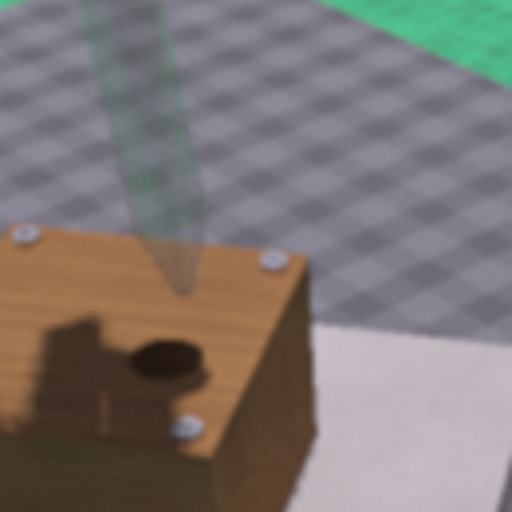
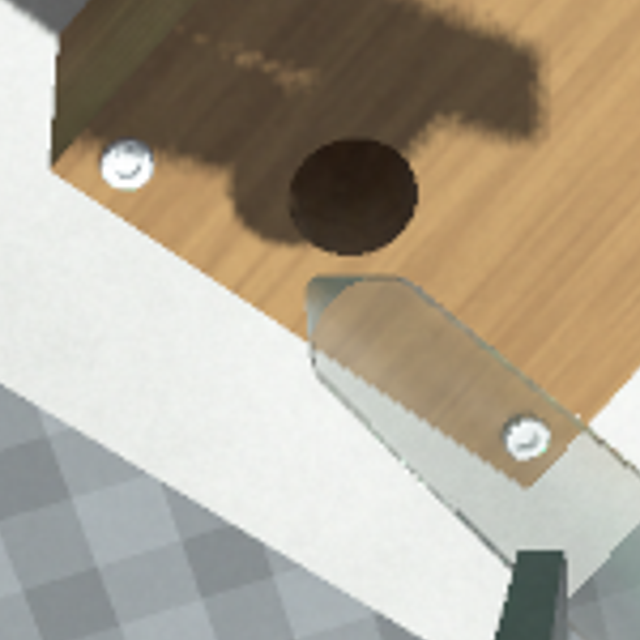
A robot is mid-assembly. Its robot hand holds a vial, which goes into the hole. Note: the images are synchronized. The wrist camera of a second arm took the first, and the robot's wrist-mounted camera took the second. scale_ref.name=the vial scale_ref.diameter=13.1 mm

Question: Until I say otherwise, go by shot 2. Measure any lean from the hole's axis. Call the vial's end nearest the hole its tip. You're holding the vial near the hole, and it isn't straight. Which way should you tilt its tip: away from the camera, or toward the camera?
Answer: away
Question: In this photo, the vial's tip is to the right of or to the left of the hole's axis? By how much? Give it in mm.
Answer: 6 mm left
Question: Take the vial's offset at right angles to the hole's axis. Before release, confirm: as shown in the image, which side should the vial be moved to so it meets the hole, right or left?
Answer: Right
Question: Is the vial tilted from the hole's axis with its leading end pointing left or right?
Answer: Left
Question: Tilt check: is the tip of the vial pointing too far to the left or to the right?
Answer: left
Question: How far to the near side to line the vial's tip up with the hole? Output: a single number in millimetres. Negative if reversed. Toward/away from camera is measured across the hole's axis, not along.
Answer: +2
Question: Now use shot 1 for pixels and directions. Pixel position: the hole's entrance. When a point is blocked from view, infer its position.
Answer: x=166, y=358
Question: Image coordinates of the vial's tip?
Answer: x=185, y=293
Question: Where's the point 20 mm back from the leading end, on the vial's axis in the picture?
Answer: x=159, y=175
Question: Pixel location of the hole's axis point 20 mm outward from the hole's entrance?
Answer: x=153, y=259
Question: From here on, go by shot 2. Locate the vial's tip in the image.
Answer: x=319, y=289
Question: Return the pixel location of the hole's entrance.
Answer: x=353, y=197
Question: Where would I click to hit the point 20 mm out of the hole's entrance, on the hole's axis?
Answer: x=376, y=277
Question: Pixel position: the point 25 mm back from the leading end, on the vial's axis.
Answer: x=438, y=396
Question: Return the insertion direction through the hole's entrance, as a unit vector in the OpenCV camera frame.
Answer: [-0.28, -0.34, 0.90]
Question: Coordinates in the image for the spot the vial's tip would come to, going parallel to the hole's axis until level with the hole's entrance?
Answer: x=305, y=228
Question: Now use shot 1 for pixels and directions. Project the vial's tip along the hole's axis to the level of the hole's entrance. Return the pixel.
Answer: x=194, y=367
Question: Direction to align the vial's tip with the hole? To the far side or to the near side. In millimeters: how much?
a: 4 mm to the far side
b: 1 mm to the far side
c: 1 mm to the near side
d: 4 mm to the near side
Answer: a
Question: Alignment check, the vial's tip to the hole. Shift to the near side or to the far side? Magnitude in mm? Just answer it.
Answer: 4 mm to the far side
